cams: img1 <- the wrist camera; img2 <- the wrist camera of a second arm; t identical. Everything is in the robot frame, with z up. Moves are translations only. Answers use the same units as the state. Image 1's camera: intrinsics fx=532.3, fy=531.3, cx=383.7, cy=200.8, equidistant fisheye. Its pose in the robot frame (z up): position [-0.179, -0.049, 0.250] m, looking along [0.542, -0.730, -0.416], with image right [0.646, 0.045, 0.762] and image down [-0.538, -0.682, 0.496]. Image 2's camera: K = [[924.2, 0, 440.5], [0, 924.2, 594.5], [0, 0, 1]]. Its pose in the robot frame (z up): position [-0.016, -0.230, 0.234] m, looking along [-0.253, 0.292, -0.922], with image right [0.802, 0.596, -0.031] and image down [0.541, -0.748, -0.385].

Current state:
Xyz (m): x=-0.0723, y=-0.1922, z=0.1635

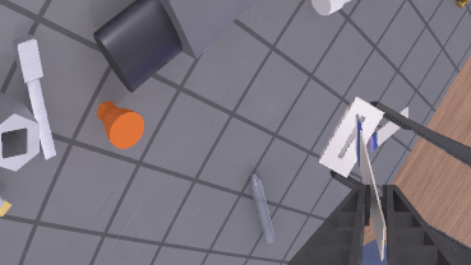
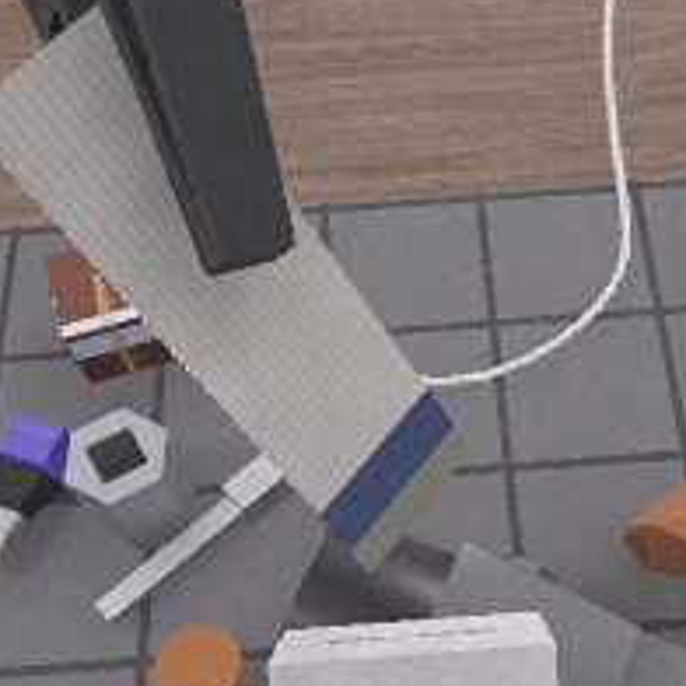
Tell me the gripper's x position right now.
-0.0723
